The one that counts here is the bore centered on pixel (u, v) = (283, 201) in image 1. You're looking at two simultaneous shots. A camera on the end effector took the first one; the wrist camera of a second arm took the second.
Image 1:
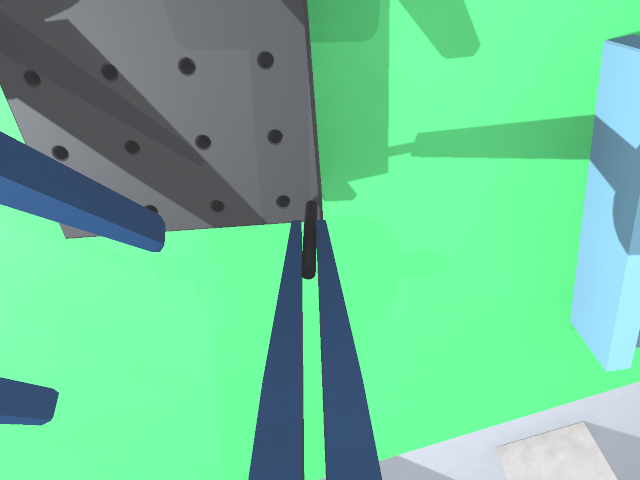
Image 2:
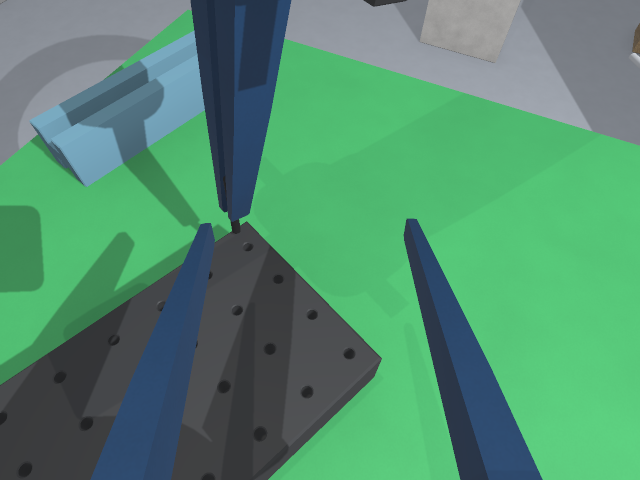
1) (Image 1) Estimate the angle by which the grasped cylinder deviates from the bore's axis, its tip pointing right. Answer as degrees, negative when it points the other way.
+1.5
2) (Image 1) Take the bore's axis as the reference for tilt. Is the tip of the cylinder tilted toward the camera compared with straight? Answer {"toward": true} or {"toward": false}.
{"toward": true}
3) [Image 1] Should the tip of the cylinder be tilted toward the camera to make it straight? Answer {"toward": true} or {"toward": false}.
{"toward": false}
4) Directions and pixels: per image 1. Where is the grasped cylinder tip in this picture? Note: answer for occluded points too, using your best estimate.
(311, 205)
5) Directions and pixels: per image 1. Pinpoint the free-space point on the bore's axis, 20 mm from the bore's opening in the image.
(280, 232)
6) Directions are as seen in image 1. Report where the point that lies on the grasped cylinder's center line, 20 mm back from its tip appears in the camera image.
(309, 239)
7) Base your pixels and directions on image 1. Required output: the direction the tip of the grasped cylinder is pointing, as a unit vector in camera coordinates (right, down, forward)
[0.01, -0.56, 0.83]
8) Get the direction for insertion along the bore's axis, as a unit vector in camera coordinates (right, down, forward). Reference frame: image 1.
[-0.02, -0.53, 0.85]
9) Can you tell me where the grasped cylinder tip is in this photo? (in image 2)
(236, 230)
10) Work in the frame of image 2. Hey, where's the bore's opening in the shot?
(247, 246)
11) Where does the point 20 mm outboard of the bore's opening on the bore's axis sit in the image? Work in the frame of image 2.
(242, 221)
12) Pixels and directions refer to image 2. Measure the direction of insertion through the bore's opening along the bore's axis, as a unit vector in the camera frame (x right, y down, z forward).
[-0.02, 0.55, 0.84]
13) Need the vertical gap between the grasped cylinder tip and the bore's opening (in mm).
2.6 mm
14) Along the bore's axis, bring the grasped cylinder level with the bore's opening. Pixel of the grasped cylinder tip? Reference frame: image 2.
(237, 233)
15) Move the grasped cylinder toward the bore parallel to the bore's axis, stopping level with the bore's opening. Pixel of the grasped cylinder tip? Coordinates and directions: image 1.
(311, 201)
